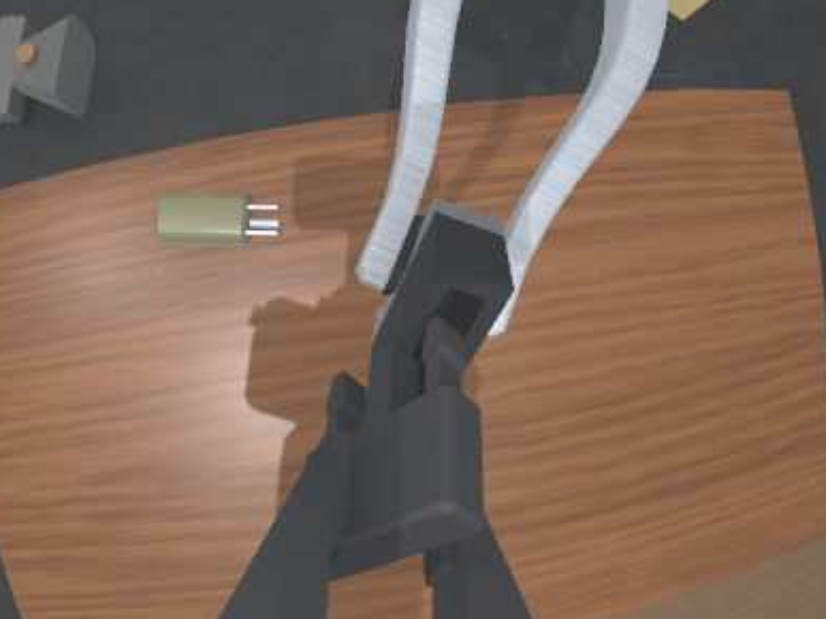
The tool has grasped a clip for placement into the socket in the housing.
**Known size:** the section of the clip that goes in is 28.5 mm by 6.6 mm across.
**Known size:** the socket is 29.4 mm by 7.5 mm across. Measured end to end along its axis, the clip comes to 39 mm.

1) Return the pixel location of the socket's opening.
(435, 350)

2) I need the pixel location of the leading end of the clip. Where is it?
(395, 357)

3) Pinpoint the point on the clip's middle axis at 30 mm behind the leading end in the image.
(383, 500)

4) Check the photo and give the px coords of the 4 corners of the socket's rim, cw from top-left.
(448, 286), (487, 299), (424, 405), (389, 395)

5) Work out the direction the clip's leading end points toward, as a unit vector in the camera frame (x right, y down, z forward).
[0.07, -0.71, 0.70]

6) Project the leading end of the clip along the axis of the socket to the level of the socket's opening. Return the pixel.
(395, 341)

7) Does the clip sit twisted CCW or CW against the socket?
It sits twisted 28° CW.

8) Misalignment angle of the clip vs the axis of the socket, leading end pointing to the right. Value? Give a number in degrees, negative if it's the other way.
1

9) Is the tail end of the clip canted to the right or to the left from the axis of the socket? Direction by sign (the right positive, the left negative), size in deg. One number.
-1

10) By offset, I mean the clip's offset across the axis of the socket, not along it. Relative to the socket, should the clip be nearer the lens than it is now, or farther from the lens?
Farther

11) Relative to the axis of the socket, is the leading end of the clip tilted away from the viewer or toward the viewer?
toward

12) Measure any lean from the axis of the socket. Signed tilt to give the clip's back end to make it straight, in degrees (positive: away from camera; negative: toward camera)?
-4°

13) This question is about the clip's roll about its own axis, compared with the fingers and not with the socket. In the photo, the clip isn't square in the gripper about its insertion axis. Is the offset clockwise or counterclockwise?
Clockwise

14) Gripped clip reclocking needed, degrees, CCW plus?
+28°
